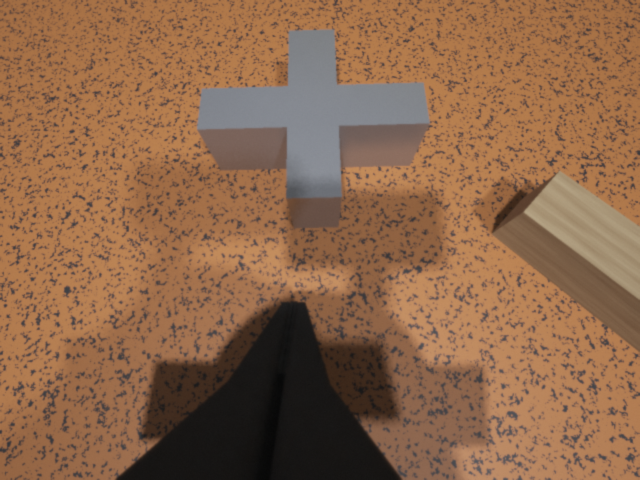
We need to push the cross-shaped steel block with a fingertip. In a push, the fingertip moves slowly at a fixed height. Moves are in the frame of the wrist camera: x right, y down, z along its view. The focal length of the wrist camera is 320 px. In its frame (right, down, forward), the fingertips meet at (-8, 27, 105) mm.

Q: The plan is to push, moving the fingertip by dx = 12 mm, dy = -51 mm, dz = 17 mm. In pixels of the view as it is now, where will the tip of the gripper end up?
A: (331, 177)

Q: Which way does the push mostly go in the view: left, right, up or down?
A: up

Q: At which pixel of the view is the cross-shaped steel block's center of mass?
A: (313, 130)

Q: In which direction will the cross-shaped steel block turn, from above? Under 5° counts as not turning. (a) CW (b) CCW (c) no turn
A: b

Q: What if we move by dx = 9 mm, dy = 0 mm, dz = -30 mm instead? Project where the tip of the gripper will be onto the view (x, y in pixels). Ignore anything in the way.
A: (323, 356)

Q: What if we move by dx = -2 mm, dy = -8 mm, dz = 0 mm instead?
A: (288, 299)
